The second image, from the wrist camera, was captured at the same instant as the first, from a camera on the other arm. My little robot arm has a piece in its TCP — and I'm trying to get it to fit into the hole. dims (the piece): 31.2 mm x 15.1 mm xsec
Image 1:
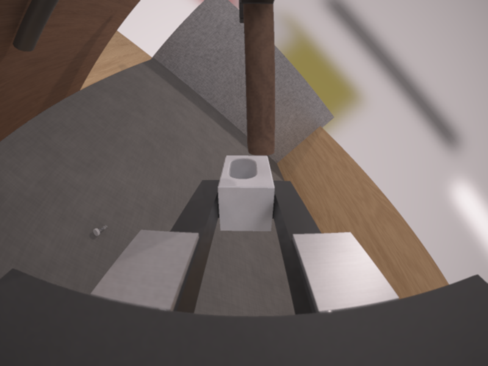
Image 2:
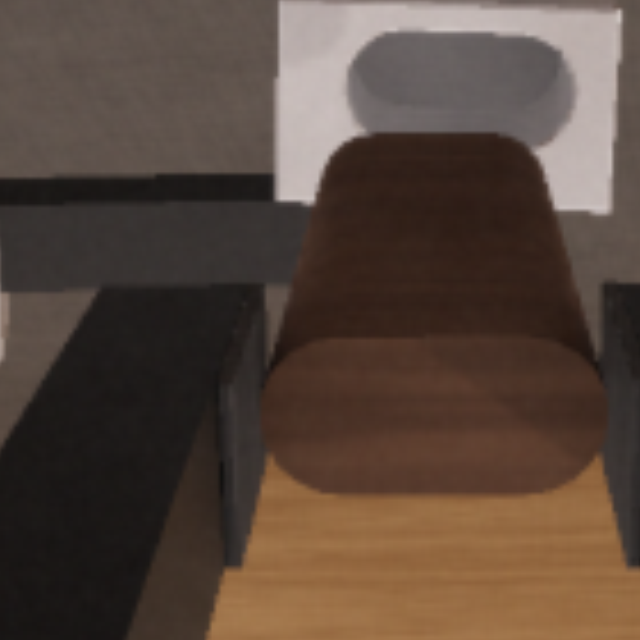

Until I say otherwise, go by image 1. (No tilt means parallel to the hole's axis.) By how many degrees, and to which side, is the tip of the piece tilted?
2.0° to the right
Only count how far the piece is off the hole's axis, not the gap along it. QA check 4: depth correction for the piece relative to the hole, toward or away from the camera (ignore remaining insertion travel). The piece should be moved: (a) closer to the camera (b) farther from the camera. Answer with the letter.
b
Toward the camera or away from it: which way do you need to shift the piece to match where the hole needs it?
Away
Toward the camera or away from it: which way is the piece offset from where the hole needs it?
Toward
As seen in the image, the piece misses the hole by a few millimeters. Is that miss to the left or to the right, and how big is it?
To the right, 11 mm
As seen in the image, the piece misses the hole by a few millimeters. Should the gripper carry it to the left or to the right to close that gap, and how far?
To the left, 11 mm
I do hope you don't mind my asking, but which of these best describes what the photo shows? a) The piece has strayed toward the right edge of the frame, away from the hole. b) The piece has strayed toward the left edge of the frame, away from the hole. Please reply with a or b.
a
